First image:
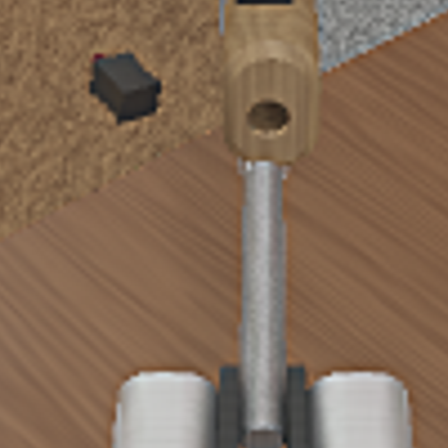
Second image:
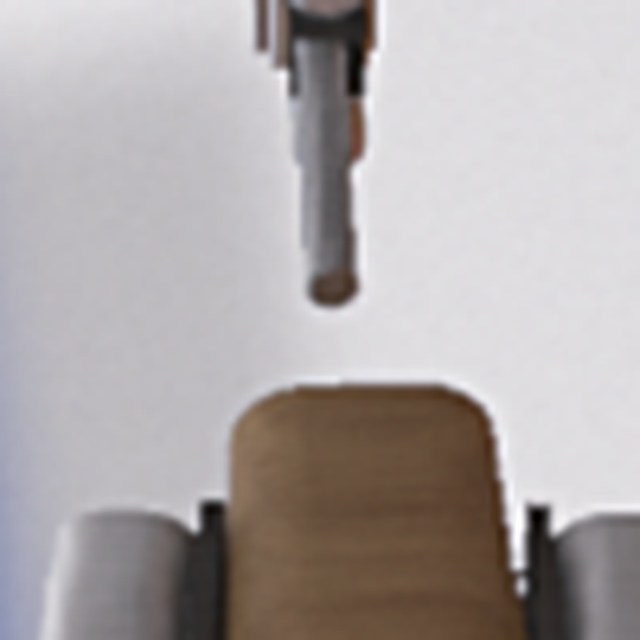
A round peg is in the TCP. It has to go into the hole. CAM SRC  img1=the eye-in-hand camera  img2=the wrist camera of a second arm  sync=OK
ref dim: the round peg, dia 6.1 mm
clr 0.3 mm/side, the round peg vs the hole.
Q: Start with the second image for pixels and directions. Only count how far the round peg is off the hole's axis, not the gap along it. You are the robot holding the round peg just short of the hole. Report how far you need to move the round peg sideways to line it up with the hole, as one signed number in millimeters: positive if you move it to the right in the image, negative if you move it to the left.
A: +3.2 mm

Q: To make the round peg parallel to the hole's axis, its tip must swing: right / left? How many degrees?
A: 0 degrees

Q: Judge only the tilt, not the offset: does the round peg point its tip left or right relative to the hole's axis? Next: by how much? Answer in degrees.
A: 0 degrees

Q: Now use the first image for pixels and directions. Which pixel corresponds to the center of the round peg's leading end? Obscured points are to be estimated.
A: (263, 174)

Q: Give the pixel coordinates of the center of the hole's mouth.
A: (268, 118)

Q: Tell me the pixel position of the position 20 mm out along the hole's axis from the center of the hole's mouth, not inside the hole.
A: (268, 188)

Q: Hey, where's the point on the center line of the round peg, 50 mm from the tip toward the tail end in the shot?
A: (263, 406)

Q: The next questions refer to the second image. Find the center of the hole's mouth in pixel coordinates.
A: (372, 427)

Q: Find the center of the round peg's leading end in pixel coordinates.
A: (332, 291)

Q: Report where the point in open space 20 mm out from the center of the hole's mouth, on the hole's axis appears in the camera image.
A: (363, 300)

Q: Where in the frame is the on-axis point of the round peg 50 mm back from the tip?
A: (319, 48)

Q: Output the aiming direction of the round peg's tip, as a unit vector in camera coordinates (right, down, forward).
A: [0.05, 0.66, -0.75]

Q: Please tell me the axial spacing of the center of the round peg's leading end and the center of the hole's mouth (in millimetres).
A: 20.5 mm

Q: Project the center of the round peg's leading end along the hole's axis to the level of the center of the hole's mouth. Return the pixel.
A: (339, 421)

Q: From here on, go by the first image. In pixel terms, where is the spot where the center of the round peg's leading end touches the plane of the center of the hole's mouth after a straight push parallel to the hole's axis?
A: (263, 102)
